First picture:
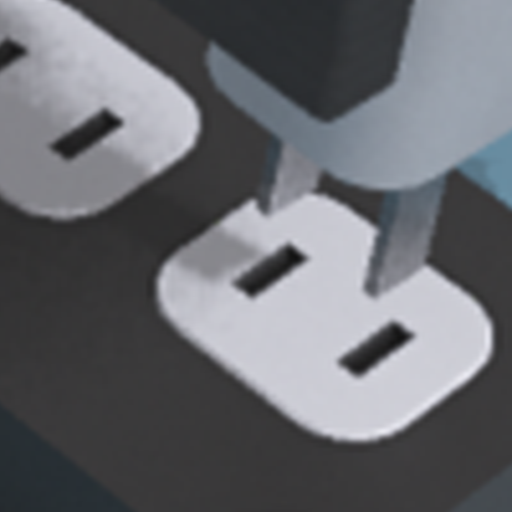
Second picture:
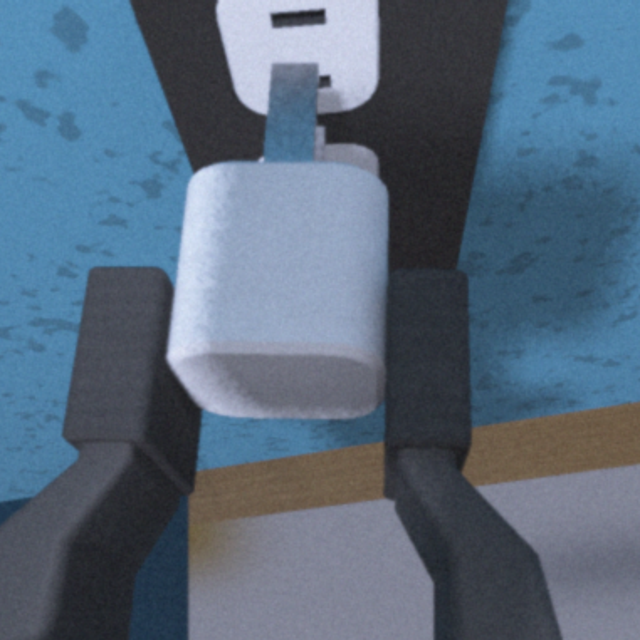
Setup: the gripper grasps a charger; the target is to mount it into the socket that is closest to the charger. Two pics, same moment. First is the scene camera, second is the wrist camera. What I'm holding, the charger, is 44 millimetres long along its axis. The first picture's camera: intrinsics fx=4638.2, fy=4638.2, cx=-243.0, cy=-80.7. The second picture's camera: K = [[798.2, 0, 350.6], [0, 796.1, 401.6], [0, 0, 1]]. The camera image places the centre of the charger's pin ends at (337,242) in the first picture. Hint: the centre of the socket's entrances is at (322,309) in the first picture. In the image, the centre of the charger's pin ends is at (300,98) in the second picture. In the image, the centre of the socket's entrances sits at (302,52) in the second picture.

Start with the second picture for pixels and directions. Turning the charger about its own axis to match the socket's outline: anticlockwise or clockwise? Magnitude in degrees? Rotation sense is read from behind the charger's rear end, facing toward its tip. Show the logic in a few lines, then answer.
Across its tip, its midline runs from (278,98) to (322,98)
Matched to the socket, that would run from (278,98) to (322,98)
So it's rolled about 0°
Answer: 0°
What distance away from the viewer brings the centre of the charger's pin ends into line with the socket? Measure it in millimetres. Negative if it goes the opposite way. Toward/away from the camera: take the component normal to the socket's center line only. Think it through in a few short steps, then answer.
The second picture: tip at (300,98), socket at (302,52)
The first picture: tip at (337,242), socket at (322,309)
Let g be the gap along the axis, d the offset away from the second picture's camera, and s the offset to the right in the second picture
s ≈ -0.7 mm
In the second picture it looks 5.9 mm out along the axis: 0.73 g + 0.68 d = 5.9
In the first picture it looks 0.6 mm across the axis (right is positive): -0.75 d - 0.66 s = 0.6
Solving: g = 8.3 mm, d = -0.2 mm
Answer: 0.2
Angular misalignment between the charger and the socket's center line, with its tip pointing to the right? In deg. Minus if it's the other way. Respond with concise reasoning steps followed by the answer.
Tip at (300,98)
30 mm back along its center line: (287,284)
If it were straight, that would be at (310,287)
The difference has a component of 22.9 px to the left
At about 7.75 px/mm, that's 22.9 / 7.75 = 3.0 mm
Its rear end leans asin(3.0 / 30) = 6° that way, so its tip points to the right
Answer: 6
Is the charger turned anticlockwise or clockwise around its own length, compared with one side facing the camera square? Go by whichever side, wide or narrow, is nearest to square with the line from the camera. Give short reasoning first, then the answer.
Across its tip, its midline runs from (278,98) to (322,98)
Square to the camera, that would run from (277,96) to (322,100)
So it's rolled about 8° anticlockwise
Answer: anticlockwise
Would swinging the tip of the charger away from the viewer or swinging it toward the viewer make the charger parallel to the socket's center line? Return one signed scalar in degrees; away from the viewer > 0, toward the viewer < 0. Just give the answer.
-1
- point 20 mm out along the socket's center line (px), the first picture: (341,150)
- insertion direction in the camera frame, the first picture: [0.00, 0.74, 0.67]
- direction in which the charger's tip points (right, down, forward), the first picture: [-0.09, 0.76, 0.64]
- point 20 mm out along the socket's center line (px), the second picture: (309,168)
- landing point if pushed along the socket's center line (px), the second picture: (297,51)
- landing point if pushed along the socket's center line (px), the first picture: (330,306)
